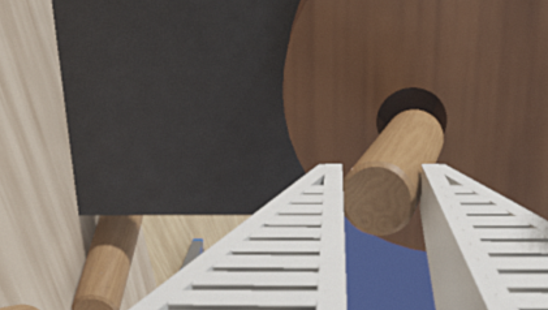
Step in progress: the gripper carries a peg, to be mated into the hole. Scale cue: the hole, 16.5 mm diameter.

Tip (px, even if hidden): (414, 137)
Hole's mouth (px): (411, 121)
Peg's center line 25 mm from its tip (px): (399, 161)
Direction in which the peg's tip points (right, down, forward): [0.26, -0.24, 0.93]
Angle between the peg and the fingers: 14.2 degrees
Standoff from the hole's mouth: 7.2 mm
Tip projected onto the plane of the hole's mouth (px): (411, 127)
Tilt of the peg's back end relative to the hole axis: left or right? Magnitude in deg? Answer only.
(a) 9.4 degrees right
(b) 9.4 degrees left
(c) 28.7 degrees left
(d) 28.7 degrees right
b
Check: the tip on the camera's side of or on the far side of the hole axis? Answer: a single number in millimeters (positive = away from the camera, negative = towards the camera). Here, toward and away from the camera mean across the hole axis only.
+1.5
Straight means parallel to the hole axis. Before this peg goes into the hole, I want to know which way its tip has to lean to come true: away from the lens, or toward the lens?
Toward the lens
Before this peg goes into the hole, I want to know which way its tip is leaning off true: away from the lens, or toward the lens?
Away from the lens
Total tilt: 14.5 degrees
